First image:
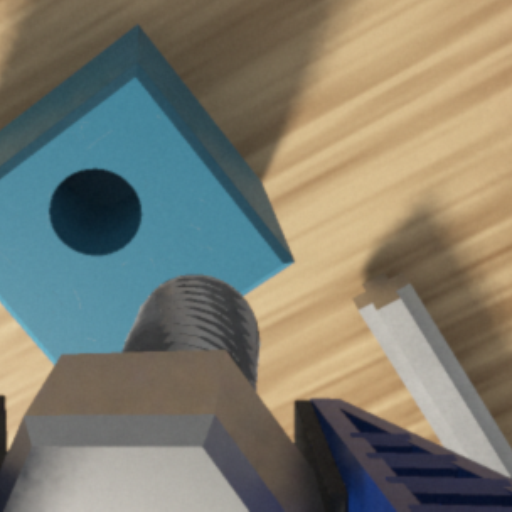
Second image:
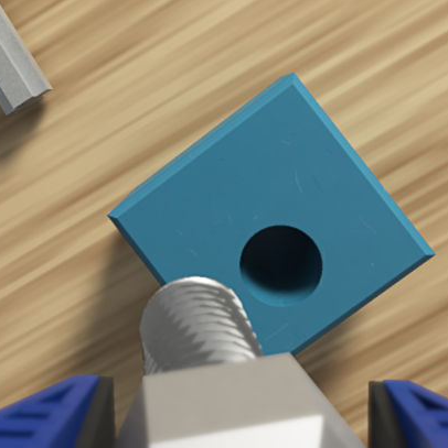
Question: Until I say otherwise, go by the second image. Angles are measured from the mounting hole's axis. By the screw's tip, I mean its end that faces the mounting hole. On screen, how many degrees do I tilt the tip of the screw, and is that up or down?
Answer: 7°, down

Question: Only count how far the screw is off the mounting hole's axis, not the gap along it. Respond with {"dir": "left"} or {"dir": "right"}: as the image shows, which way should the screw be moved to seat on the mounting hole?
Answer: {"dir": "right"}

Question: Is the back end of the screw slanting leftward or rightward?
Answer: It slants rightward.
